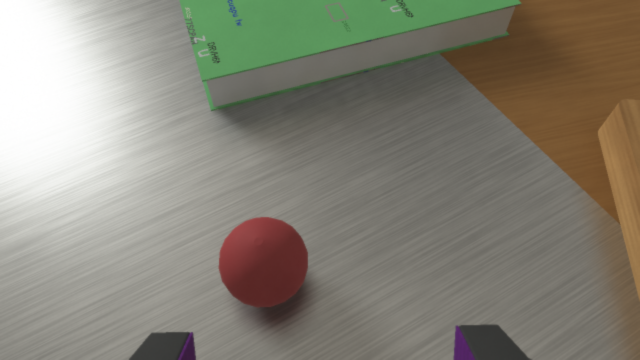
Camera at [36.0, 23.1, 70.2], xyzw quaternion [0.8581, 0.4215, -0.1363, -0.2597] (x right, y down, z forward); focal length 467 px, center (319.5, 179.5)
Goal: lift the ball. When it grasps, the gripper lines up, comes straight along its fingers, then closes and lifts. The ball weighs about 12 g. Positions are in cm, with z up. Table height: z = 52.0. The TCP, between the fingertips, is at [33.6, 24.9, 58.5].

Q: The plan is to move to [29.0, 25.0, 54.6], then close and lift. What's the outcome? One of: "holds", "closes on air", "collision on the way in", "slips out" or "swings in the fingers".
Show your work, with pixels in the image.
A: Open fingertips: [161, 272] and [337, 268]
Their height above the table: 2.6 cm
Way in: clear.
The fingers overlap it by 0.5 cm from their tips.
They meet a corner or a slope.
That's too steep for friction to hold.
Answer: slips out

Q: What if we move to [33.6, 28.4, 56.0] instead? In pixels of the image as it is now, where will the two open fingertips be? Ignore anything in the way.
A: [313, 301] and [515, 296]
